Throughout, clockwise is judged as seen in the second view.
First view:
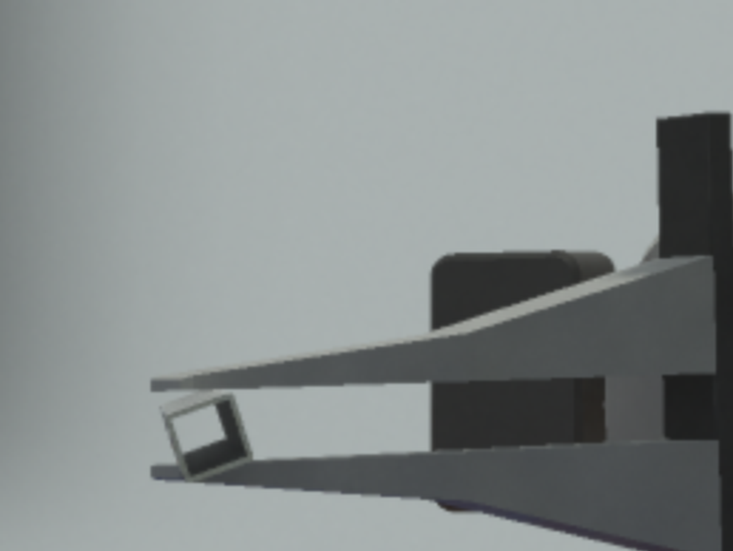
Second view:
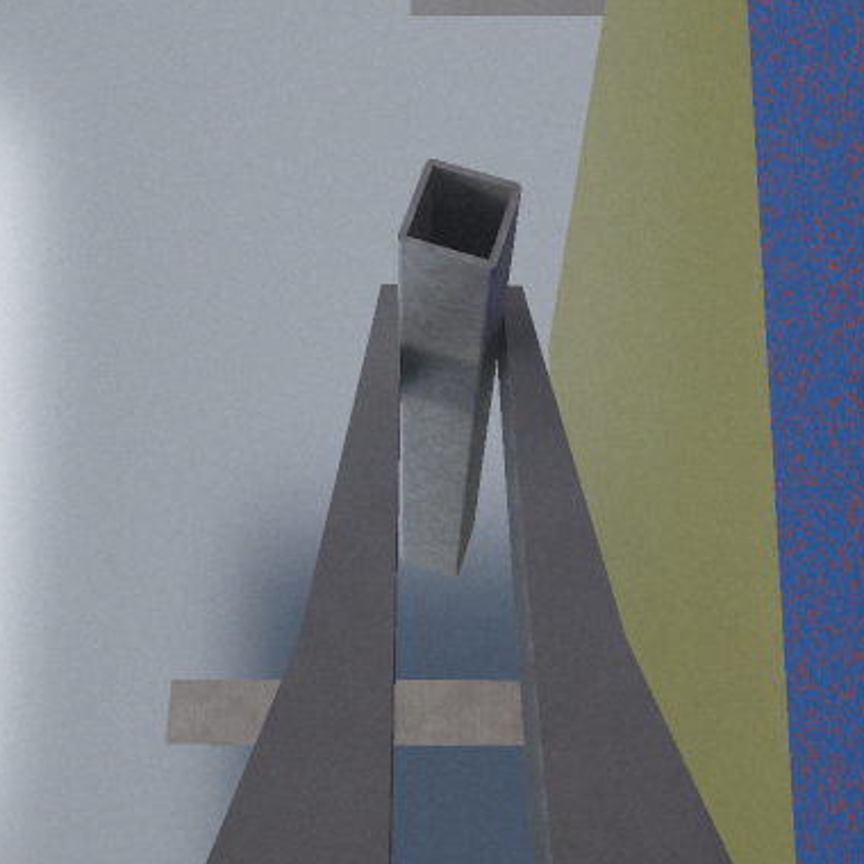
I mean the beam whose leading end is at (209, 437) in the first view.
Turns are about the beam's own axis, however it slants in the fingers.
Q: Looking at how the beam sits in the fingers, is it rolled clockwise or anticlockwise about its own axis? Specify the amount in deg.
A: 18° clockwise
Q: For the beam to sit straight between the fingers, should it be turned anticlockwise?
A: Yes
